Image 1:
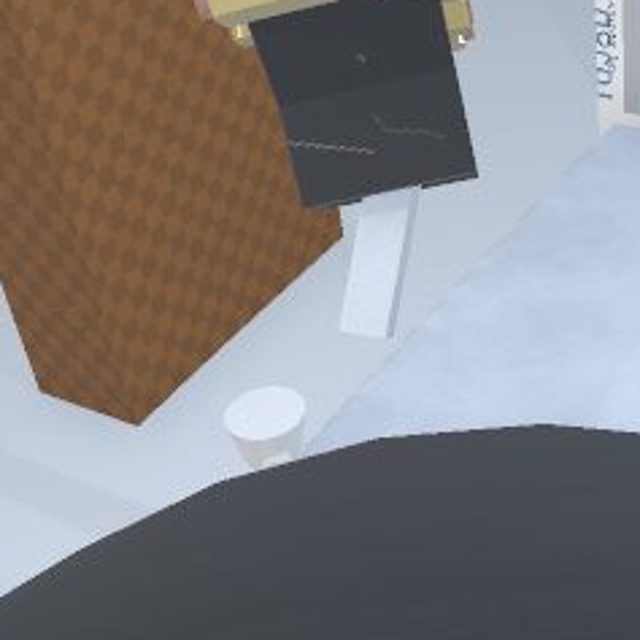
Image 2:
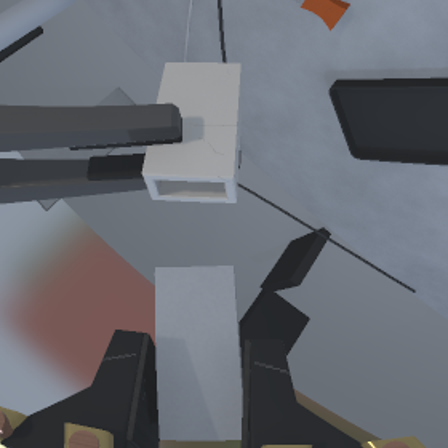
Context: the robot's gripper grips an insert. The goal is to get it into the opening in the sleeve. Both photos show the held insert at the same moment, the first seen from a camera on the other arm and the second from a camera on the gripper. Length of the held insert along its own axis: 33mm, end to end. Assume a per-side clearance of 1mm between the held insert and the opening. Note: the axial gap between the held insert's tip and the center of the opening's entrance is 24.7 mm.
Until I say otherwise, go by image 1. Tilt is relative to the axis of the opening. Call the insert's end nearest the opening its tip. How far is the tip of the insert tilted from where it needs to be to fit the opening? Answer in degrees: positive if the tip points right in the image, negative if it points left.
-11°

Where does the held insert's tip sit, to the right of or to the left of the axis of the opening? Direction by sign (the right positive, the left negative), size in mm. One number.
-11.1

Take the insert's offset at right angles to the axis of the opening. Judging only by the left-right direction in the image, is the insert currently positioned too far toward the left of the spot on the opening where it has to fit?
Yes

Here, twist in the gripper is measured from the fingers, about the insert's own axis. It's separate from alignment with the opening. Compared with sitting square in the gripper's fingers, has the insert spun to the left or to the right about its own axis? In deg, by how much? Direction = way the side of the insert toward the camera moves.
0°

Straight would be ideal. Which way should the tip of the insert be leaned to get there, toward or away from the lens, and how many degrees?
Away from the lens, 4°

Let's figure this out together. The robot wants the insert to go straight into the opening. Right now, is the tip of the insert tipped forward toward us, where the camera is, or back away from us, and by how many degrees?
Forward toward us, 4 degrees.

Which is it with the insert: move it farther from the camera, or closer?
Move it closer to the camera, 5.6 mm.

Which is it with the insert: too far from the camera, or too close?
Too far from the camera, 5.6 mm.

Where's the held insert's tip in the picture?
(367, 333)

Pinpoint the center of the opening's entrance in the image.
(463, 547)

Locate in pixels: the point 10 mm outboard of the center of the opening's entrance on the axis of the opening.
(464, 464)

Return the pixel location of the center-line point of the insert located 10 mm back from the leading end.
(382, 250)

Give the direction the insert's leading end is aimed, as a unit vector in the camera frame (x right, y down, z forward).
[-0.18, 0.97, 0.18]

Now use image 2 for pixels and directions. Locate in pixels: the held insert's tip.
(195, 269)

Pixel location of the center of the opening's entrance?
(190, 190)

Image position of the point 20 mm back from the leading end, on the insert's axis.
(200, 372)

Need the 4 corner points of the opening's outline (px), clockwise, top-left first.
(153, 180), (224, 183), (226, 198), (158, 196)

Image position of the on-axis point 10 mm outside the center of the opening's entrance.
(185, 227)

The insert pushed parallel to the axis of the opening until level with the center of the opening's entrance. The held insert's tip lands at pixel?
(206, 164)

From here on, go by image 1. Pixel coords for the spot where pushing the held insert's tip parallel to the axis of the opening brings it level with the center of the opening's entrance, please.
(370, 536)
